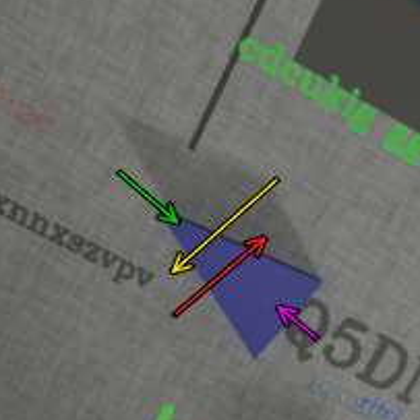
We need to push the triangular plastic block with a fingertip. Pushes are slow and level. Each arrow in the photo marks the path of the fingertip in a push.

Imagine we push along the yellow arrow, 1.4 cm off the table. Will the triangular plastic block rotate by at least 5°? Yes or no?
Yes
